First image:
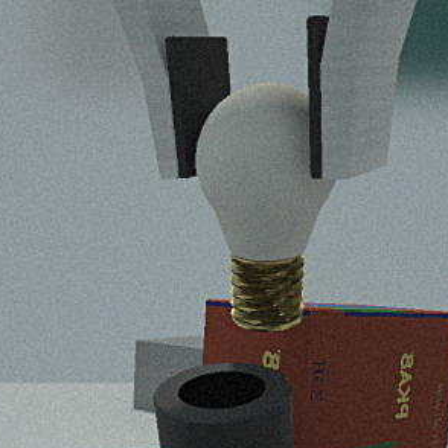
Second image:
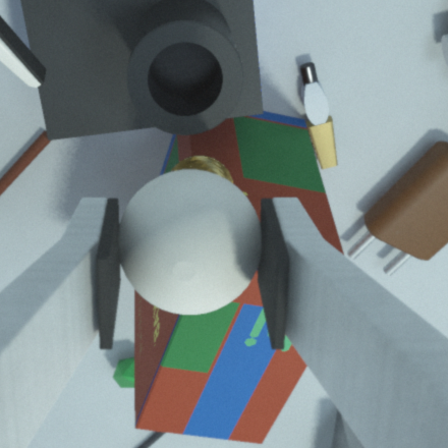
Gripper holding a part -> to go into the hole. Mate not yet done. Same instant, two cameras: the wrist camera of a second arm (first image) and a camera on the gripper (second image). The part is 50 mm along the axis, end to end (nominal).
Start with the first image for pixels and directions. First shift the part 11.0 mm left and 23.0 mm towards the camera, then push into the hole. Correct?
Not yet. Tilt the part's back end 3° left and 5° away from the camera, pivoting on its leading end. Then make that move, and guide it straight in.
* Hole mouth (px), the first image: [221, 388]
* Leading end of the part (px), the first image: [267, 318]
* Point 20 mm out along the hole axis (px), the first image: [213, 296]
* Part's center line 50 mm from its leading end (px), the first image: [266, 86]
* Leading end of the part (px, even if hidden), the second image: [199, 186]
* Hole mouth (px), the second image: [185, 79]
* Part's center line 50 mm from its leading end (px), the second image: [184, 270]
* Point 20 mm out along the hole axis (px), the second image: [186, 101]
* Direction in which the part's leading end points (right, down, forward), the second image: [0.09, -0.33, 0.94]
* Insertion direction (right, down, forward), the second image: [0.00, -0.38, 0.93]
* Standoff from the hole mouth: 6.7 mm
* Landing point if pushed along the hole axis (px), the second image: [199, 176]
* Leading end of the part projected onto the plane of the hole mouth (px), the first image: [268, 344]

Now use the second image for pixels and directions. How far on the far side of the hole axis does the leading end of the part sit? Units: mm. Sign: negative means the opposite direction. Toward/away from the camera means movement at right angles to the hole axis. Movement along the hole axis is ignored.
+25.5
